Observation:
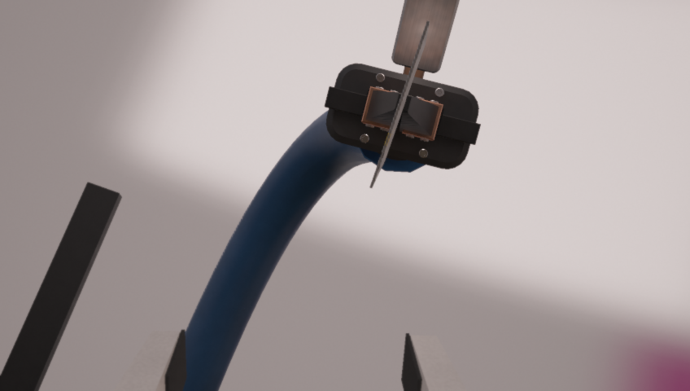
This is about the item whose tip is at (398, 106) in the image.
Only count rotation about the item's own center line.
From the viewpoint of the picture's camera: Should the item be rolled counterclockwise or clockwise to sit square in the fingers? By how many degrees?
Counterclockwise, 5°
